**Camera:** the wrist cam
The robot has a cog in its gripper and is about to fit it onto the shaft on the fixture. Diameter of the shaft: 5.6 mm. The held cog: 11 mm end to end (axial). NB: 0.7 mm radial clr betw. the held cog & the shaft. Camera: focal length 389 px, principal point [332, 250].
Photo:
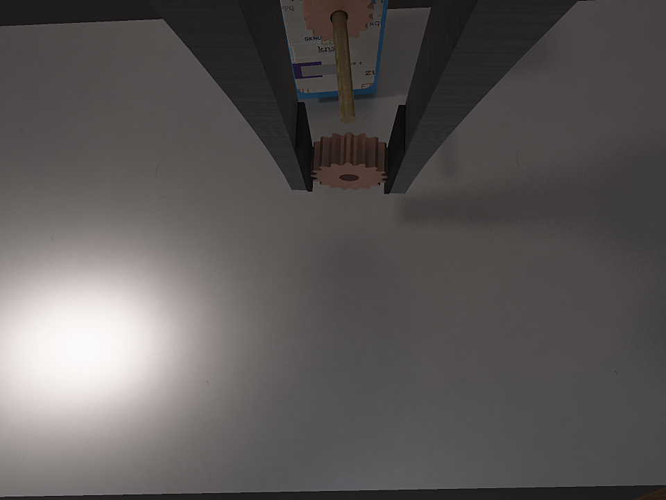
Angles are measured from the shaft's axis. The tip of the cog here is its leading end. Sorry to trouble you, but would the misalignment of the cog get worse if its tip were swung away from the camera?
No
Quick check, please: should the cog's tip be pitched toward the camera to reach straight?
No
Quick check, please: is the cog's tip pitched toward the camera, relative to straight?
Yes
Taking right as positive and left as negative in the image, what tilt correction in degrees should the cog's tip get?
-7°
